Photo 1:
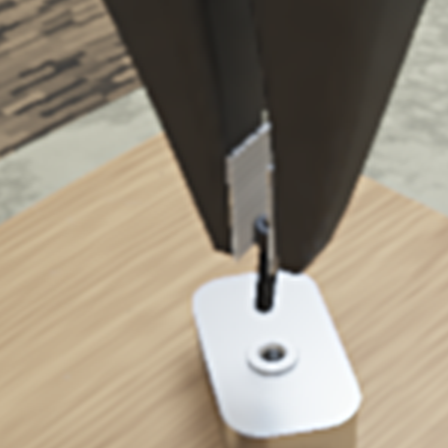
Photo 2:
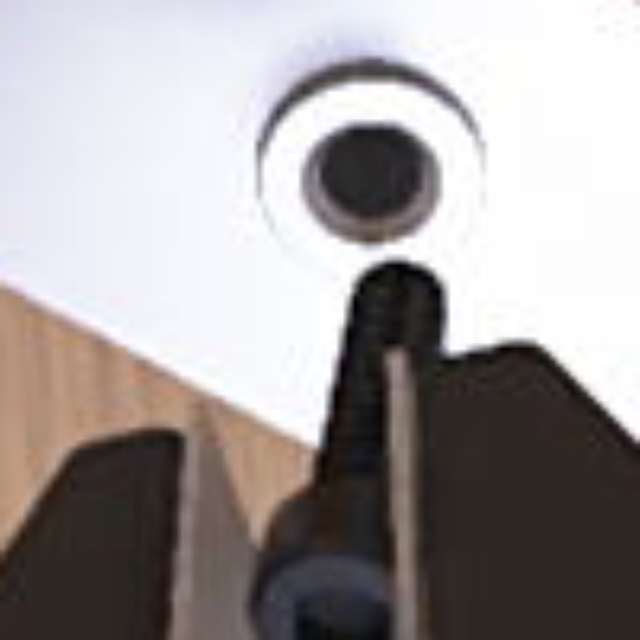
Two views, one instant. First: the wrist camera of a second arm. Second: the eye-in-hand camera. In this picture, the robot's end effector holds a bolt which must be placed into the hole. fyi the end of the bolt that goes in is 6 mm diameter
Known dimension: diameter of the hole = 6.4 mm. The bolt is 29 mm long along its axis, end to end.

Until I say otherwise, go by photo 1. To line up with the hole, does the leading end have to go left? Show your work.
Leading end at [263, 308], hole at [272, 352]
Gap along the axis ≈ 16.1 mm
Pushed straight in, it lands at [265, 352]
Its miss has a component of 6.8 px left
Scale that way ≈ 3.7 px/mm
Offset = 6.8 / 3.7 = 1.8 mm
So: no
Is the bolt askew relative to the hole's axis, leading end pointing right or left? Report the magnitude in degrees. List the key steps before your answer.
Leading end at [263, 308]
10 mm back along its center line: [266, 280]
If it were straight, that would be at [262, 278]
The difference has a component of 4.3 px right
At about 3.96 px/mm, that's 4.3 / 3.96 = 1.1 mm
Its rear end leans asin(1.1 / 10) = 6° that way, so its leading end points left
So: 6° left
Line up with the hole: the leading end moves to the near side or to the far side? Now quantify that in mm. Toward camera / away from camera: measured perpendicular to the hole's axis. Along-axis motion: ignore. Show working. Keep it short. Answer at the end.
Photo 1: leading end at [263, 308], hole at [272, 352]
Photo 2: leading end at [400, 298], hole at [371, 183]
Let g be the gap along the axis, d the offset away from photo 1's camera, and s the offset to the right in photo 1
s ≈ -1.8 mm
In photo 1 it looks 11.9 mm out along the axis: 0.73 g + 0.68 d = 11.9
In photo 2 it looks 1.4 mm across the axis (right is positive): 0.72 d - 0.69 s = 1.4
Solving: g = 16.1 mm, d = 0.2 mm
So: 0.2 mm to the near side
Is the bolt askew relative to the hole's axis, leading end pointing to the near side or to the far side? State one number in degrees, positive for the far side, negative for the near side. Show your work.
If it were straight, the bolt would be seen about 50° from end-on
It's seen about 47° from end-on
Its rear end leans 50 - 47 = 3° to the near side, so its leading end points to the far side
So: 3
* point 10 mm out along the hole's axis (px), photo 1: [271, 325]
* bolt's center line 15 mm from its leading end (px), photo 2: [373, 454]
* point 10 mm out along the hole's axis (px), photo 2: [374, 264]
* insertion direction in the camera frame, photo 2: [0.06, -0.39, 0.92]
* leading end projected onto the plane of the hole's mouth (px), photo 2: [393, 165]
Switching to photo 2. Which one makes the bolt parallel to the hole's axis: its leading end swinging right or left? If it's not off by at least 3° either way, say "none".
left
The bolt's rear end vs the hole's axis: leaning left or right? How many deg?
7° left
